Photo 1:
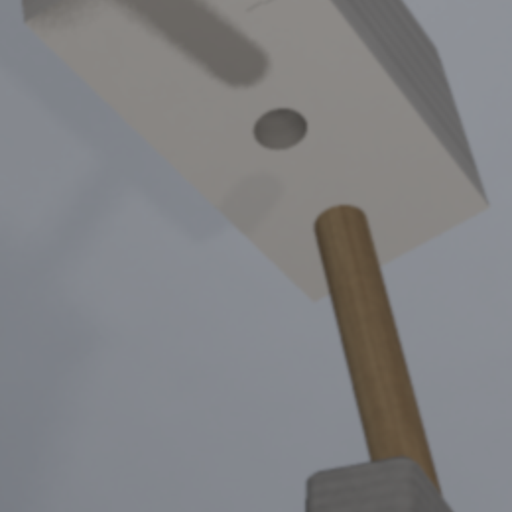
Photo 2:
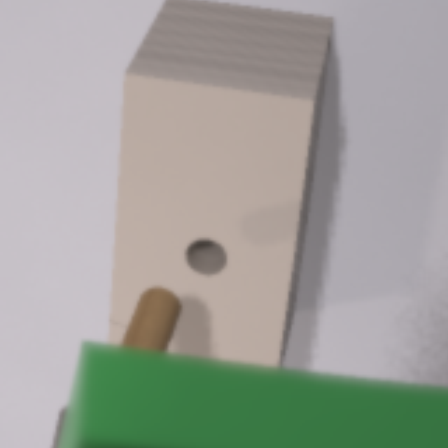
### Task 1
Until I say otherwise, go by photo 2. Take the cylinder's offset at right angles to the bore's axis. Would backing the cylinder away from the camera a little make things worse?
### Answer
No

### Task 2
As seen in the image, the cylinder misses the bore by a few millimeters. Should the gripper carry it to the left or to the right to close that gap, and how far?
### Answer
To the right, 3 mm

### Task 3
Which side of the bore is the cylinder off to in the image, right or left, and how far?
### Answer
Left, 3 mm
